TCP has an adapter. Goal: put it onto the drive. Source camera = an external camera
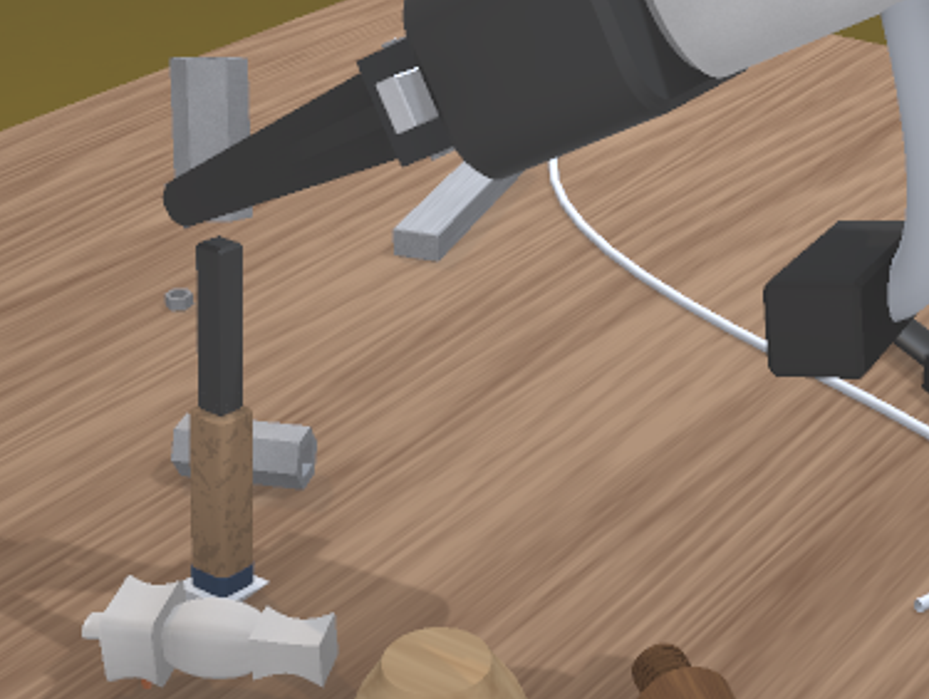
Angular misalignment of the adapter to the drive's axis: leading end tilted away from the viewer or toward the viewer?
Toward
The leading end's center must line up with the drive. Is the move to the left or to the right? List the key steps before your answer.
Leading end at x=214, y=217, drive at x=219, y=241
Gap along the axis ≈ 6.6 mm
Pushed straight on, it lands at x=214, y=240
Its miss has a component of 4.7 px to the left
Scale that way ≈ 3.64 px/mm
Offset = 4.7 / 3.64 = 1.3 mm
Answer: Right
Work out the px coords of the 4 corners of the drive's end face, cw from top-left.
x=199, y=241, x=218, y=235, x=239, y=241, x=219, y=248
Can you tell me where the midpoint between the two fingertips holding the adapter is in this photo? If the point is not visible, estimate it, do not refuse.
x=198, y=196
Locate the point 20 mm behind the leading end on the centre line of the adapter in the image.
x=211, y=145
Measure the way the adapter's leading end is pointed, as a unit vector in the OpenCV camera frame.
[-0.01, 0.97, 0.23]
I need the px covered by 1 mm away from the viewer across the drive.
1.2
